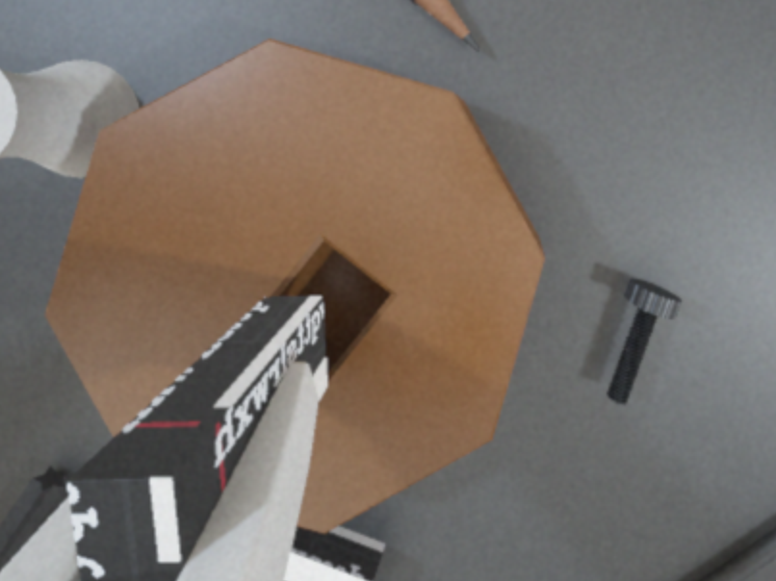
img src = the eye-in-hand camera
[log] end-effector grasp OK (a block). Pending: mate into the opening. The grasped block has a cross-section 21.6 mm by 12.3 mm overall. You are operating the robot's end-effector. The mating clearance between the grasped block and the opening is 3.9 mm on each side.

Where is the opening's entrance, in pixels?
(315, 318)

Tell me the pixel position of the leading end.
(297, 341)

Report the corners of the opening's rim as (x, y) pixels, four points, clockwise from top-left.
(321, 241), (390, 295), (310, 395), (241, 341)

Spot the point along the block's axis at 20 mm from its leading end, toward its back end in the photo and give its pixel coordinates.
(250, 401)

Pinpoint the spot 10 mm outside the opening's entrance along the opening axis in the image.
(296, 335)

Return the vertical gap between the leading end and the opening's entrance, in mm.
3.3

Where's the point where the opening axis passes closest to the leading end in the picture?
(309, 323)

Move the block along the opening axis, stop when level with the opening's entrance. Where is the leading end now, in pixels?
(303, 335)

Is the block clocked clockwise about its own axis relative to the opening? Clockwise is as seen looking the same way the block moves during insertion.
No

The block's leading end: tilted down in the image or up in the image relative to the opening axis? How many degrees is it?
8° up

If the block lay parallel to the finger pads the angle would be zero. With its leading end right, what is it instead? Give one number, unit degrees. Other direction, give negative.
-3

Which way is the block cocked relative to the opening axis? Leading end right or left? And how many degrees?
1° left

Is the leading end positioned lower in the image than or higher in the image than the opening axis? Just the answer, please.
Lower

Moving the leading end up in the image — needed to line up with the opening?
Yes

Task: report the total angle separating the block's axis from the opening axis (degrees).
8
